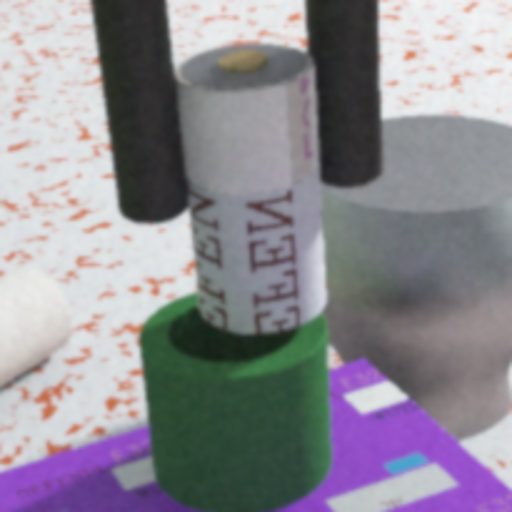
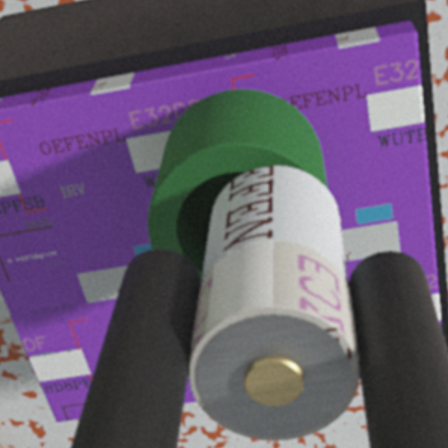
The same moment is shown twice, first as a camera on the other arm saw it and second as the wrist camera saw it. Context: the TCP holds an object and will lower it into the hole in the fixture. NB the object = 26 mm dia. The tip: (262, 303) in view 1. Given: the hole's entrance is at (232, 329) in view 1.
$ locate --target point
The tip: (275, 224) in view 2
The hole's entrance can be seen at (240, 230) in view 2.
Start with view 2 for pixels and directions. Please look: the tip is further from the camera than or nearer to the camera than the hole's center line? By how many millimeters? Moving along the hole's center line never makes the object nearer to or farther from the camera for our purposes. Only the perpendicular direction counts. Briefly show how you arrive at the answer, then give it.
View 2: tip at (275, 224), hole at (240, 230)
View 1: tip at (262, 303), hole at (232, 329)
Let g be the gap along the axis, d the offset away from view 2's camera, and s the offset to the right in view 2
s ≈ 7.2 mm
In view 2 it looks -1.6 mm out along the axis: 0.47 g + 0.88 d - 0.04 s = -1.6
In view 1 it looks 4.7 mm out along the axis: 0.87 g - 0.48 d + 0.1 s = 4.7
Solving: g = 2.9 mm, d = -3.0 mm
Final answer: Nearer, 3.0 mm
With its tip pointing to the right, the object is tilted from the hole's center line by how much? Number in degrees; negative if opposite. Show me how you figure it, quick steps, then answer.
Tip at (275, 224)
50 mm back along its center line: (274, 378)
If it were straight, that would be at (279, 379)
The difference has a component of 5.5 px to the left
At about 6.61 px/mm, that's 5.5 / 6.61 = 0.8 mm
Its tail end leans asin(0.8 / 50) = 1° that way, so its tip points to the right
Final answer: 1
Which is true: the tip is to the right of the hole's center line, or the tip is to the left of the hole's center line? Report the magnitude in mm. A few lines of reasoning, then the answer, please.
Tip at (275, 224), hole at (240, 230)
Gap along the axis ≈ 2.9 mm
Pushed straight in, it lands at (275, 218)
Its miss has a component of 35.0 px to the right
Scale that way ≈ 4.84 px/mm
Offset = 35.0 / 4.84 = 7.2 mm
Final answer: Right, 7.2 mm
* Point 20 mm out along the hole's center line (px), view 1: (226, 239)
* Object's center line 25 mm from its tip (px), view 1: (253, 190)
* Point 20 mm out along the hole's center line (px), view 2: (237, 281)
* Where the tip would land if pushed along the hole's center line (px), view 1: (263, 316)
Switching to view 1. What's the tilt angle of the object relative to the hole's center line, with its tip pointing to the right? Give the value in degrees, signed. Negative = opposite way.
1
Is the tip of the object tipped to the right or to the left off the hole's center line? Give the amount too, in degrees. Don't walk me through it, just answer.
Right, 1°
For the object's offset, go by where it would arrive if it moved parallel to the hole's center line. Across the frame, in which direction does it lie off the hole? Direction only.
right
